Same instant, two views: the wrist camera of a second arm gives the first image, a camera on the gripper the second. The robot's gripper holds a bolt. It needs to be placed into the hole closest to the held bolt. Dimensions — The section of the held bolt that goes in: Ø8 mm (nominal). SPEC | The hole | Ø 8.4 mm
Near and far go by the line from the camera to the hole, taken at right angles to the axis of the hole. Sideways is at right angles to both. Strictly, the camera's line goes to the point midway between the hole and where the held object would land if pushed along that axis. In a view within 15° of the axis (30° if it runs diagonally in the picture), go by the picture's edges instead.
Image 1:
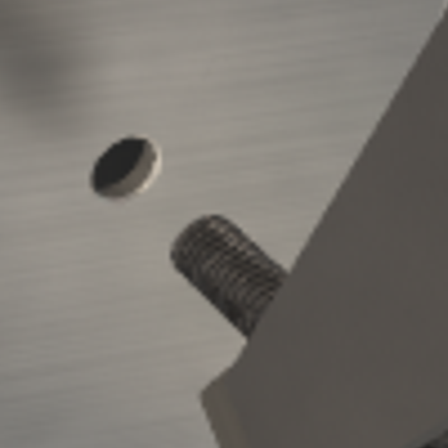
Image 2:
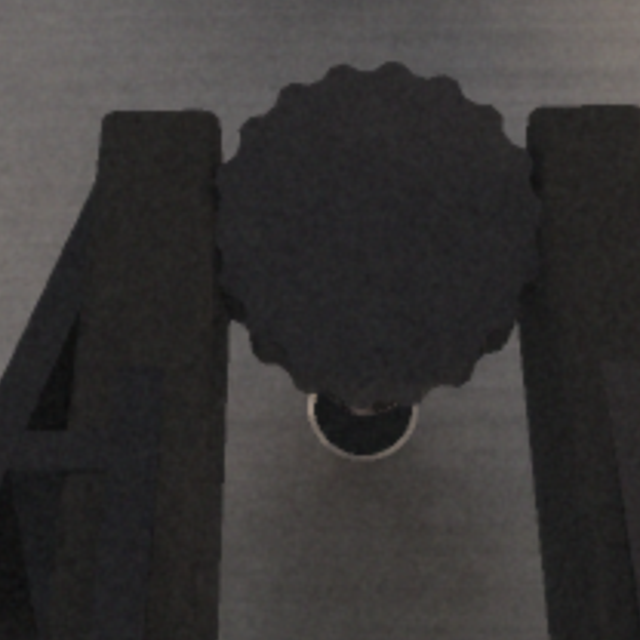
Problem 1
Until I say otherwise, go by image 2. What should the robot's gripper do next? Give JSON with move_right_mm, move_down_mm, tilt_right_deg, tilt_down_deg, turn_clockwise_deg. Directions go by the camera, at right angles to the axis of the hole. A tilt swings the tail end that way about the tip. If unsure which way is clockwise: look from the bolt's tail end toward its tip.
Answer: {"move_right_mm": 0.0, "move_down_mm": 0.2, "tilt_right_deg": 0, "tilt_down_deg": 0, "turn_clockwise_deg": 0}
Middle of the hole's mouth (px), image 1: (125, 170)
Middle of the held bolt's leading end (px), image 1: (200, 243)
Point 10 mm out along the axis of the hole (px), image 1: (170, 212)
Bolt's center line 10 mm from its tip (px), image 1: (250, 290)
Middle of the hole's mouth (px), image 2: (363, 404)
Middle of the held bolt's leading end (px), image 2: (365, 365)
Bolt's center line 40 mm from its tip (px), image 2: (375, 238)
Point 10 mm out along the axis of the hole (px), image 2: (364, 383)
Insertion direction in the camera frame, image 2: [0.02, 0.31, 0.95]
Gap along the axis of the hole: 16 mm
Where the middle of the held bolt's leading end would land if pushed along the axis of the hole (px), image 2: (363, 402)
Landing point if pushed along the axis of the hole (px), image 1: (125, 171)
